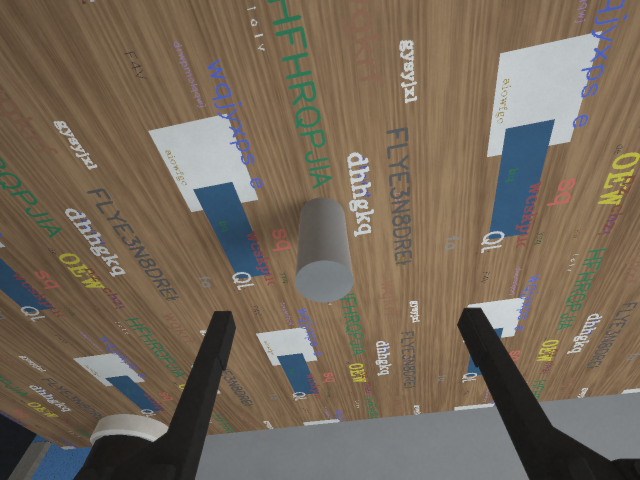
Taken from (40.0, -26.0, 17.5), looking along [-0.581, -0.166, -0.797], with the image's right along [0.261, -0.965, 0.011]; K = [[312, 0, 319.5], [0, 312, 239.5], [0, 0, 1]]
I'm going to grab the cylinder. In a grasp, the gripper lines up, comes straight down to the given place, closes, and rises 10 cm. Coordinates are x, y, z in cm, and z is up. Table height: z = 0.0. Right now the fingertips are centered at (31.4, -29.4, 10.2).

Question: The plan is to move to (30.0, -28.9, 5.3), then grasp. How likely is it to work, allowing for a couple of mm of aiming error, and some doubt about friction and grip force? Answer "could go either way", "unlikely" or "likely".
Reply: could go either way
